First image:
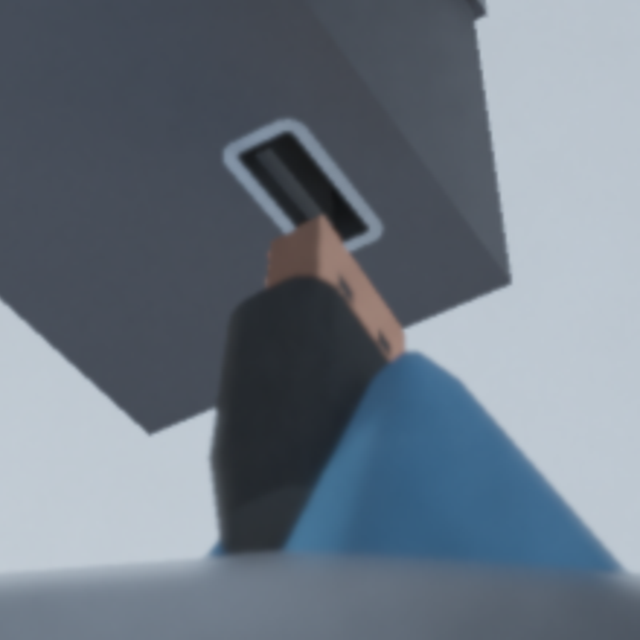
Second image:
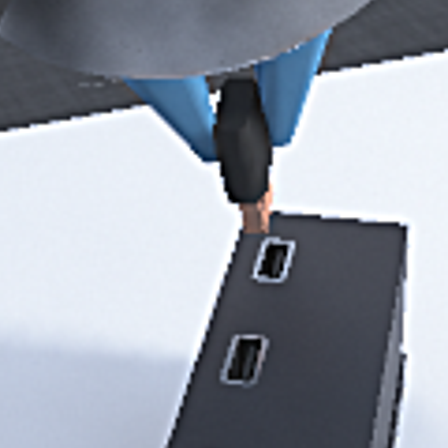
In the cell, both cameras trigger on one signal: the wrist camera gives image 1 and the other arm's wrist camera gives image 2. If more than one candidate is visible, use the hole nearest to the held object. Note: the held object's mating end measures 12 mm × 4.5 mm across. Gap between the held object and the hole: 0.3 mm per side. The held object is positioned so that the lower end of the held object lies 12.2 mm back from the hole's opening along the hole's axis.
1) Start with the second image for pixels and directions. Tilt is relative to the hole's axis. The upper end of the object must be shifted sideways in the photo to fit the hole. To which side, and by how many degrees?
Right, 8°
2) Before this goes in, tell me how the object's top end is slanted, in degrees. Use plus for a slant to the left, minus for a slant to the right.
+8°
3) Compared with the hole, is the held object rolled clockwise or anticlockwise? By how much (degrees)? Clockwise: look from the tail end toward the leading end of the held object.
1° anticlockwise
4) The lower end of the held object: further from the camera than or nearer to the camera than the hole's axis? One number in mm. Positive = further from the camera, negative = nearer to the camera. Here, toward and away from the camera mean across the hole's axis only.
0.5
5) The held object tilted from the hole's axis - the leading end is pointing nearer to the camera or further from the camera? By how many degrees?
12° further
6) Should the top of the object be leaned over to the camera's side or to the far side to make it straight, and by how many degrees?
To the far side, 12 degrees.
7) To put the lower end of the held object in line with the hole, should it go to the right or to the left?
Right
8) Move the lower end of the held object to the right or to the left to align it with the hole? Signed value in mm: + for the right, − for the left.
2.8
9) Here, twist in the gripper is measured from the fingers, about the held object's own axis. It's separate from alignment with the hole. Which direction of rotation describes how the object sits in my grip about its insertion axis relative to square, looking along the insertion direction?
Clockwise
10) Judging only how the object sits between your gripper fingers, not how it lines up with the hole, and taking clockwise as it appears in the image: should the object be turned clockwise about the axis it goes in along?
No
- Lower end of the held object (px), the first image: (339, 288)
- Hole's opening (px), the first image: (304, 193)
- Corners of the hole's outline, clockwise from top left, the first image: (233, 154), (290, 127), (372, 230), (318, 254)
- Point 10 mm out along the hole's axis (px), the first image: (305, 282)
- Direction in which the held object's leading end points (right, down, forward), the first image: [-0.03, -0.52, 0.86]
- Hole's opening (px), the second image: (273, 260)
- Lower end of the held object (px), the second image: (259, 213)
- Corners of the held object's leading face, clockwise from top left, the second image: (254, 192), (274, 192), (265, 235), (245, 234)
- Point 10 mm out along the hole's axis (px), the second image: (273, 223)
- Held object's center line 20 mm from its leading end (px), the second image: (245, 148)
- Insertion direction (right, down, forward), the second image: [0.03, 0.81, 0.59]
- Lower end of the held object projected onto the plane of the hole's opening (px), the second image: (261, 258)
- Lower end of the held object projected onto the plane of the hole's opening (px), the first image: (335, 178)
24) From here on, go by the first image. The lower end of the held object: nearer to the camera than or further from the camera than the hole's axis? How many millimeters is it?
1.5 mm nearer
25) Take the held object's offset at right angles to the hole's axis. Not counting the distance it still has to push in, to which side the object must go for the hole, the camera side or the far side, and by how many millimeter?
To the far side, 1.5 mm.
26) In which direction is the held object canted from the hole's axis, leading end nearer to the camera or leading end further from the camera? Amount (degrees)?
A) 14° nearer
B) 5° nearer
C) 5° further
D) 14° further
D
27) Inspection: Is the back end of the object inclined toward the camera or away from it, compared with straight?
The back end is inclined 14° toward the camera.
